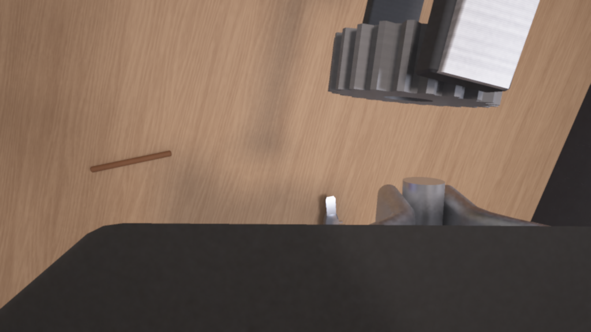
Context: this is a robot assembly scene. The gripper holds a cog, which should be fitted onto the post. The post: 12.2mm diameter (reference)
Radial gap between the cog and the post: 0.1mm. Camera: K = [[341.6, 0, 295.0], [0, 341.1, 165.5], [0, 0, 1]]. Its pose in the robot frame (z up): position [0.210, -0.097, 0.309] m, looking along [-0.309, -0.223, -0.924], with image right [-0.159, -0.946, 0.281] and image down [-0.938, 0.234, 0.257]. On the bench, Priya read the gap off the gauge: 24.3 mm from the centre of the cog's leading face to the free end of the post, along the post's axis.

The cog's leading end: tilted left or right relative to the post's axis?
Left

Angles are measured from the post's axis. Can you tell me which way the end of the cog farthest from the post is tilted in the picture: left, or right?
Right

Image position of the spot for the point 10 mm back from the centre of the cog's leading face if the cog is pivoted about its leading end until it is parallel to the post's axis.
x=409, y=59

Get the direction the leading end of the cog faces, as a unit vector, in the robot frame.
[-0.95, 0.30, 0.08]

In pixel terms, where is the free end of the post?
x=423, y=180

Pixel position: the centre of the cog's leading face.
x=407, y=99

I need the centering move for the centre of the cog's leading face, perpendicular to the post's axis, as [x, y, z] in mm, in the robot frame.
[-3.5, -12.8, -9.3]

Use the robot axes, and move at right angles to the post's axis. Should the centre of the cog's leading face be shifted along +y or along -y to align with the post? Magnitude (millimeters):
-y, 13 mm

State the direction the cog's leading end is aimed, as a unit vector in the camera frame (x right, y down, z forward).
[-0.11, 0.98, 0.15]

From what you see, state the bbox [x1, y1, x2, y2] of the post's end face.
[402, 176, 445, 185]

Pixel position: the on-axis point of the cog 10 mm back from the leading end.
x=413, y=59

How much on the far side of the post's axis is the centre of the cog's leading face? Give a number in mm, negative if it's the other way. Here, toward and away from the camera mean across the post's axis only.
-15

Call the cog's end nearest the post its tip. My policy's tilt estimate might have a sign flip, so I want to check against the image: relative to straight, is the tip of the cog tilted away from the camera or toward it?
The tip is tilted toward the camera.

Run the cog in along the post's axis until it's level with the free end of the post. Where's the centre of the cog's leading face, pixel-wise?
x=403, y=190

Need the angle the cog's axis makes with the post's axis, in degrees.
6°
